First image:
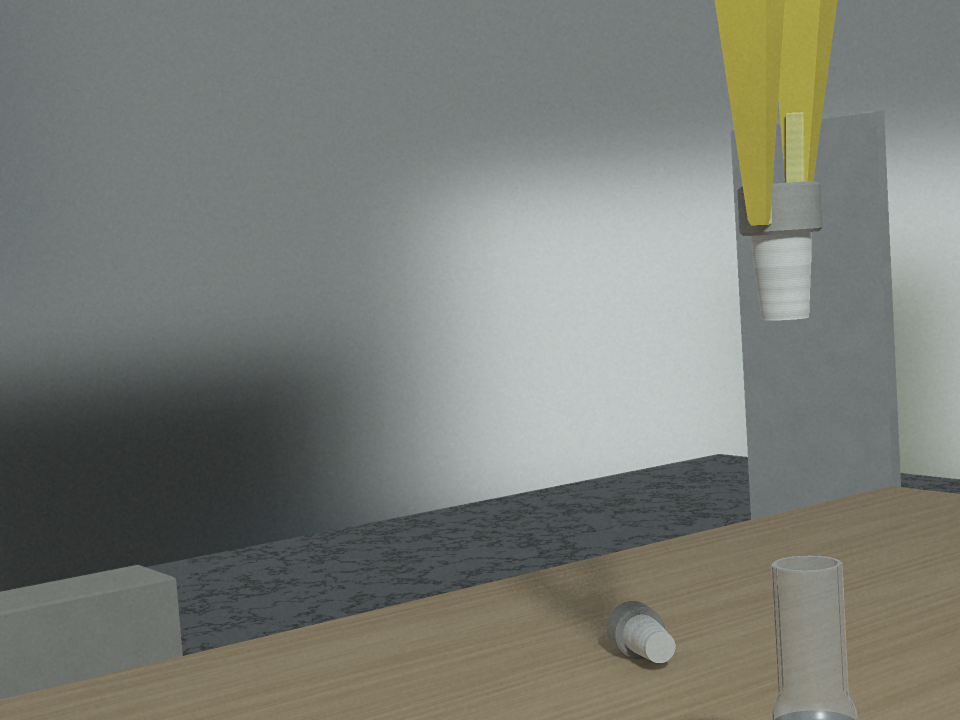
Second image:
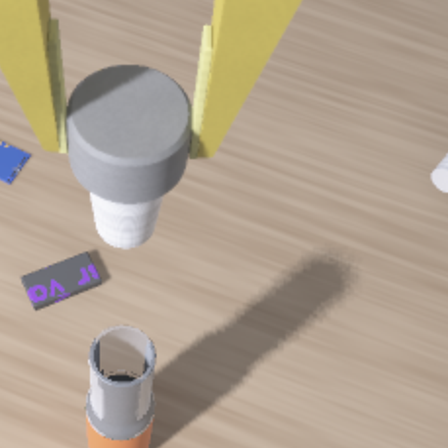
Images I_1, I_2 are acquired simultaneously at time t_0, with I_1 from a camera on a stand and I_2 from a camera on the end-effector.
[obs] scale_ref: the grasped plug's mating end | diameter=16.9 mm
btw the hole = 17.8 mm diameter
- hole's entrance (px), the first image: (806, 563)
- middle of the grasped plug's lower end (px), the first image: (785, 318)
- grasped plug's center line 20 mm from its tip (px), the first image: (781, 249)
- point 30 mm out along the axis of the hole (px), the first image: (801, 462)
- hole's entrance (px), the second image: (122, 355)
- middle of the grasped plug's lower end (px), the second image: (125, 222)
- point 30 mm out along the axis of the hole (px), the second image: (124, 312)
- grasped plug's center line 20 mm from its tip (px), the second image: (127, 170)
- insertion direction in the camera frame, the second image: [-0.06, 0.43, 0.90]
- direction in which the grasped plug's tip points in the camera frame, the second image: [-0.06, 0.43, 0.90]
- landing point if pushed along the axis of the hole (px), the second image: (120, 347)
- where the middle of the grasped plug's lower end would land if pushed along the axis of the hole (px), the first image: (797, 563)
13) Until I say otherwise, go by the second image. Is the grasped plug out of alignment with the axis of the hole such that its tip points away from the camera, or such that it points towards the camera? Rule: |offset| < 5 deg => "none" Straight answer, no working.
none
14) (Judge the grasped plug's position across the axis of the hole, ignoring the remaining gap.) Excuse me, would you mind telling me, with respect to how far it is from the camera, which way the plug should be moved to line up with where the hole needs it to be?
Nearer the camera
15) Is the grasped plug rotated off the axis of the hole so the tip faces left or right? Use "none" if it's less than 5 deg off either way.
none
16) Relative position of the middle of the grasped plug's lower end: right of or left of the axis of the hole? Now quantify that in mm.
0.7 mm left
